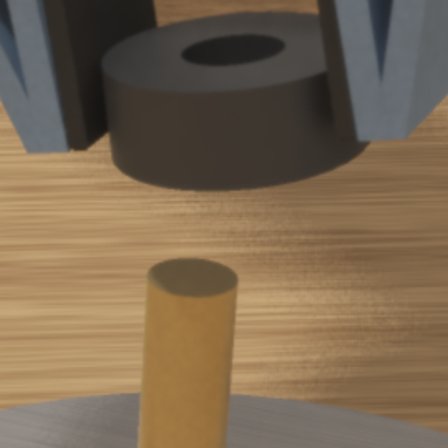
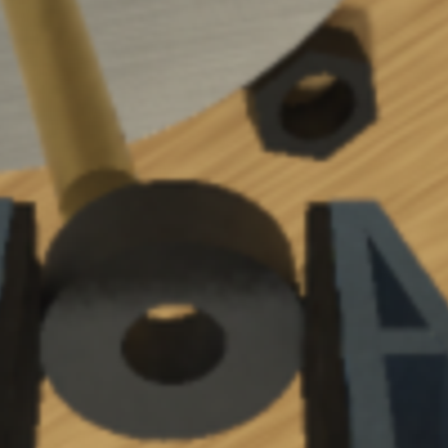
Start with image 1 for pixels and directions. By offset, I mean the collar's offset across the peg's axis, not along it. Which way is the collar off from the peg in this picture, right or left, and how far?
Right, 3.5 mm
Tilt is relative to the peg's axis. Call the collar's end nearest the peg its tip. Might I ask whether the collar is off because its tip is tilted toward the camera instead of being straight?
Yes
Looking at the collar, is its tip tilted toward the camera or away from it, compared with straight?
toward
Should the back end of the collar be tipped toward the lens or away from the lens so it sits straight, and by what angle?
Toward the lens, 3.8°
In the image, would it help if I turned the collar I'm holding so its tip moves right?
No
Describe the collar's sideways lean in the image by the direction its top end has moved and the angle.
Left, 8.4°
